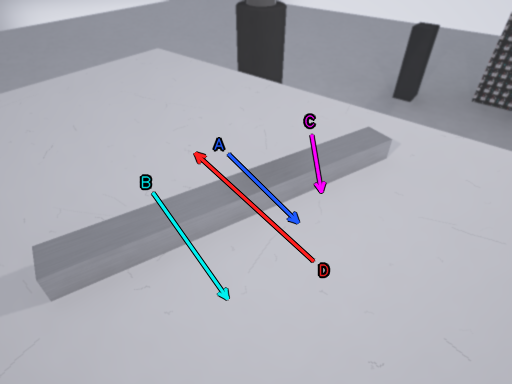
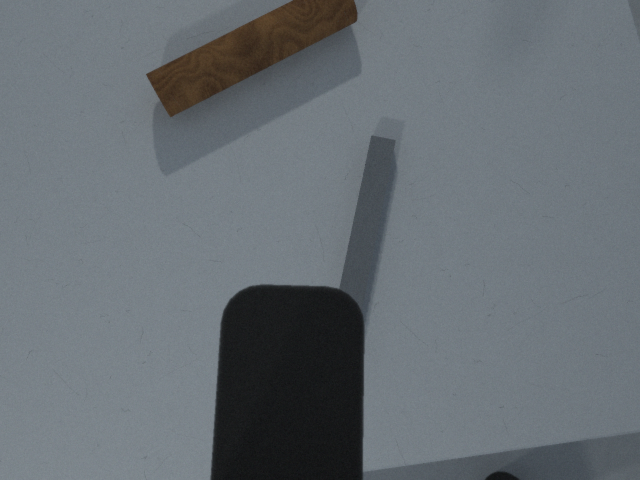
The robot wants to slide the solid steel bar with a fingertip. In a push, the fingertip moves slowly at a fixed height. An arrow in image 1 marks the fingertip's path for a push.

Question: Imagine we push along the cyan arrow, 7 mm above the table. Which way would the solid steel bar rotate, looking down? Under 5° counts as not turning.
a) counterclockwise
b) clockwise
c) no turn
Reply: a
